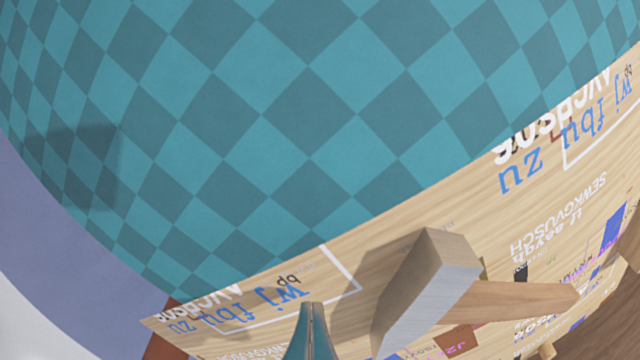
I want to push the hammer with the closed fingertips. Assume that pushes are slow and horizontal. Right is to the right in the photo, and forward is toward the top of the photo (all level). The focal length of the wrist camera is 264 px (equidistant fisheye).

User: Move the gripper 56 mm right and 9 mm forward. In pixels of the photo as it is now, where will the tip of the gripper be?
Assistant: (431, 286)

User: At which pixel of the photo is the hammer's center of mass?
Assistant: (431, 301)

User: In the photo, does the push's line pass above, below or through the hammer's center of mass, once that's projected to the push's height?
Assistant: Above it

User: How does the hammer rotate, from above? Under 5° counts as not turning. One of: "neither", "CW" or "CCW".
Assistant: CW

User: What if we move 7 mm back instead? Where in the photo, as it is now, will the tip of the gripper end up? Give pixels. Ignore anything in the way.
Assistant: (312, 313)
